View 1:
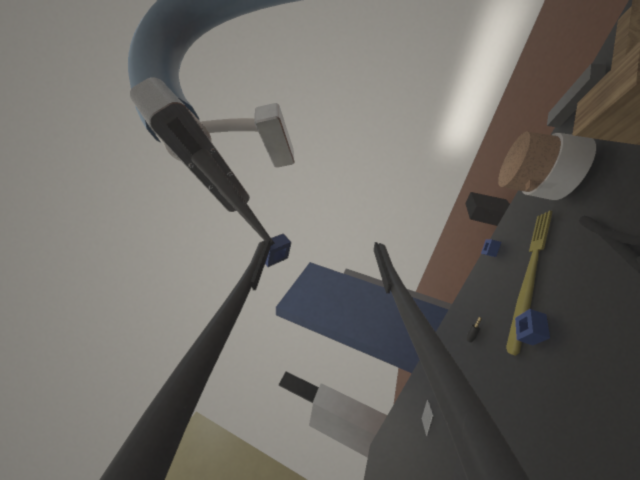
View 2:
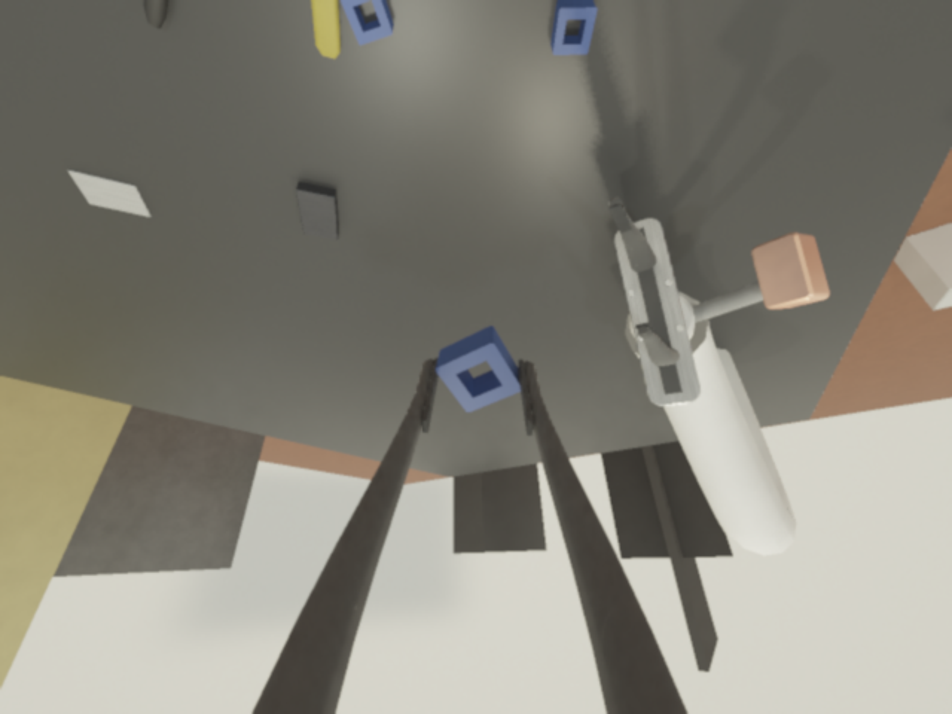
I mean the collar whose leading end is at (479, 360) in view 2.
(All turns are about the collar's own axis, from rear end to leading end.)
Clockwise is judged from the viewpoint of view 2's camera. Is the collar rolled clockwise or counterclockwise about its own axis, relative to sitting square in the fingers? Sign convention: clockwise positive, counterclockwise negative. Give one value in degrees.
-30
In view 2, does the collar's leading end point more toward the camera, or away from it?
away
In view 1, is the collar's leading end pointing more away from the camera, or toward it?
toward
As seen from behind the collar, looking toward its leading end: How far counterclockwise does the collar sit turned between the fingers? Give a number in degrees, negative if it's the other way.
30
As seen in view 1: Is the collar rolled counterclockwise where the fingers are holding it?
no
